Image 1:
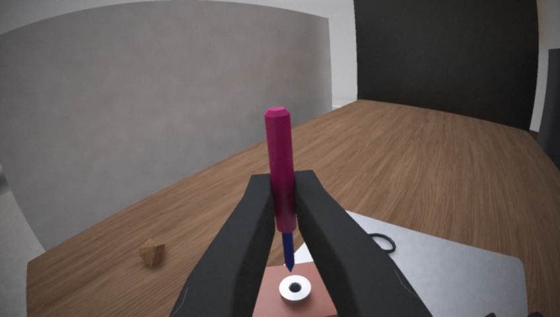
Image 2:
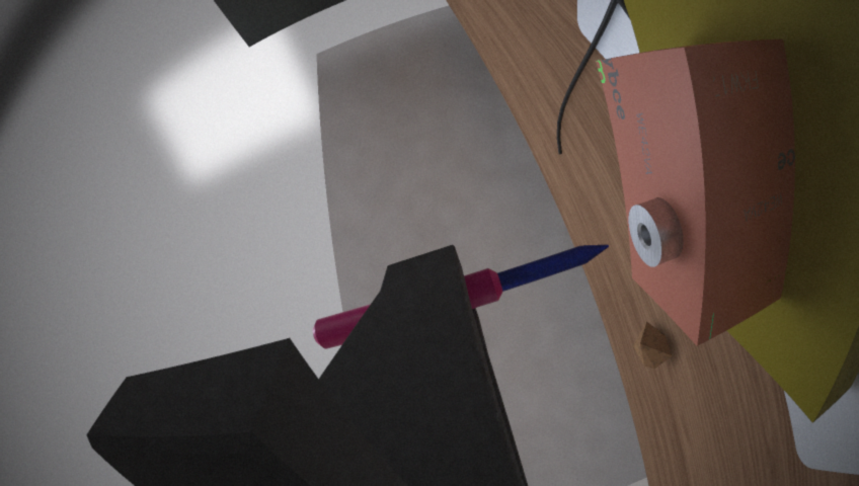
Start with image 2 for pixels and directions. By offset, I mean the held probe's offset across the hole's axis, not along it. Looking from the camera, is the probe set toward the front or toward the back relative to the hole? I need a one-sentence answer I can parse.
It is set toward the back.
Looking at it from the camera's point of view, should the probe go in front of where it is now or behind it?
front
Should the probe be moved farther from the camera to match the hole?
No
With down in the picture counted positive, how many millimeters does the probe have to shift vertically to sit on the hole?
1.0 mm
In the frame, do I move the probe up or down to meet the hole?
down
